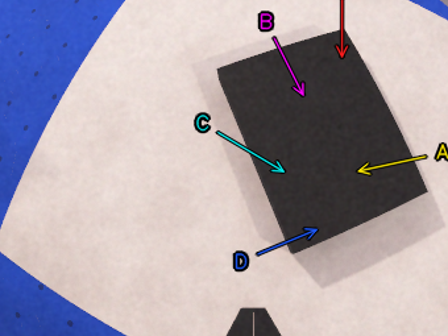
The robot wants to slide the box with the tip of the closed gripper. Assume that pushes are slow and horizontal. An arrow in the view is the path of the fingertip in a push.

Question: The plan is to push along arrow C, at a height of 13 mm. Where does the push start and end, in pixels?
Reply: From (217, 132) to (283, 171)

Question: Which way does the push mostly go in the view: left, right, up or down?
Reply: right

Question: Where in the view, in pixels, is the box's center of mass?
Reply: (321, 131)

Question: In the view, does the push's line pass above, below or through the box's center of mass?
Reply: Below it

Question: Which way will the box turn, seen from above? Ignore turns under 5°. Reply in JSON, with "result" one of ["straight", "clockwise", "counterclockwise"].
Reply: {"result": "counterclockwise"}
